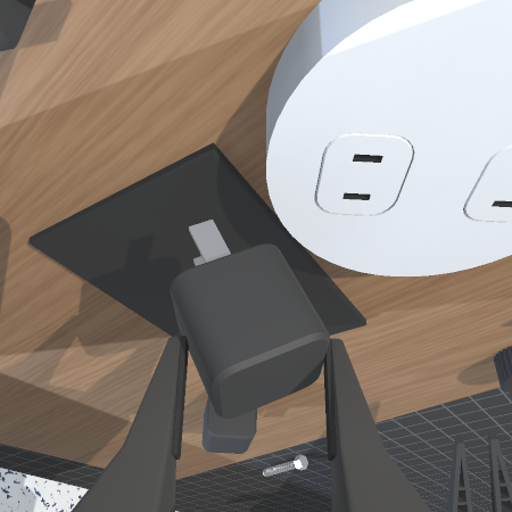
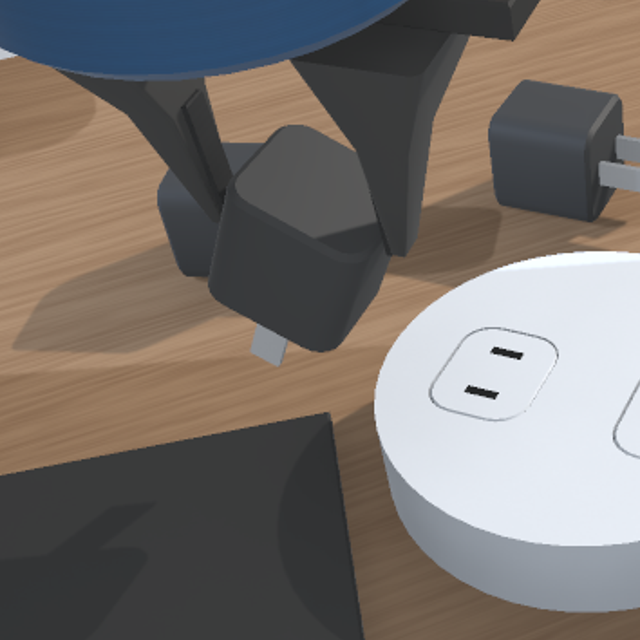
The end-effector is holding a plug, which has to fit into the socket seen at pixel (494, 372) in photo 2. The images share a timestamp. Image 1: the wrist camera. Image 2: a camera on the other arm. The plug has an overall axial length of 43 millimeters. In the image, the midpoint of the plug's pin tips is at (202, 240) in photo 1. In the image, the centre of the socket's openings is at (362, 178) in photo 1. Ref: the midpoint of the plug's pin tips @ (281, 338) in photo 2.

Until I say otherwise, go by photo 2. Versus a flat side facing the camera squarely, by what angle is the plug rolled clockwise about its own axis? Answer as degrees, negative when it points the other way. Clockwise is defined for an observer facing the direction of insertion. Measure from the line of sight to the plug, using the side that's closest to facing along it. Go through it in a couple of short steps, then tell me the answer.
Across its tip, its midline runs from (267, 330) to (295, 345)
Square to the camera, that would run from (265, 333) to (296, 342)
So it's rolled about 17° clockwise
Final answer: 17
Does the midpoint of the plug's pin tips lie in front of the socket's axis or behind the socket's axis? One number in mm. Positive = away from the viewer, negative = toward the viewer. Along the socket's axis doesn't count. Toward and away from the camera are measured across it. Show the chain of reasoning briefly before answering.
Photo 2: tip at (281, 338), socket at (494, 372)
Photo 1: tip at (202, 240), socket at (362, 178)
Let g be the gap along the axis, d the offset away from photo 2's camera, and s the offset to the right in photo 2
s ≈ -40.5 mm
In photo 2 it looks 12.0 mm out along the axis: 0.75 g + 0.66 d + 0.07 s = 12.0
In photo 1 it looks 8.2 mm out along the axis: 0.7 g - 0.68 d - 0.21 s = 8.2
Solving: g = 10.2 mm, d = 10.9 mm
Final answer: 10.9
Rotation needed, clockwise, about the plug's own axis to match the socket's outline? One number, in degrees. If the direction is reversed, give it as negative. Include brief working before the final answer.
Across its tip, its midline runs from (267, 330) to (295, 345)
Matched to the socket, that would run from (267, 330) to (295, 346)
So it's rolled about 2° anticlockwise
Final answer: 2
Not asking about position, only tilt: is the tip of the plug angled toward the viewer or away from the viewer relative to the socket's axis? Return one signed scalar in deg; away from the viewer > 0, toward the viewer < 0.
14
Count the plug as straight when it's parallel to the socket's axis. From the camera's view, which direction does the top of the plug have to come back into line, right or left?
Left
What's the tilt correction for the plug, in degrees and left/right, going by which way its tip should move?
20° right
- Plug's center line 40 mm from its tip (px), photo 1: (267, 369)
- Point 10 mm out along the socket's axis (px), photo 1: (366, 208)
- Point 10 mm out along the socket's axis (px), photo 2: (489, 335)
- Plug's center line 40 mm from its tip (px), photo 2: (320, 200)
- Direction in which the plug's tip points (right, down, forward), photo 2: [-0.37, 0.56, 0.74]
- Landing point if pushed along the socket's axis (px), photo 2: (291, 375)
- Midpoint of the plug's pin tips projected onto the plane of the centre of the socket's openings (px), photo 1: (204, 211)
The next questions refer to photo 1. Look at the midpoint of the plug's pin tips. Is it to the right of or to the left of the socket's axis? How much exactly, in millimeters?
Left, 40.7 mm
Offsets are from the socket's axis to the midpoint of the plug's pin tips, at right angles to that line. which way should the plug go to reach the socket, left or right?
right
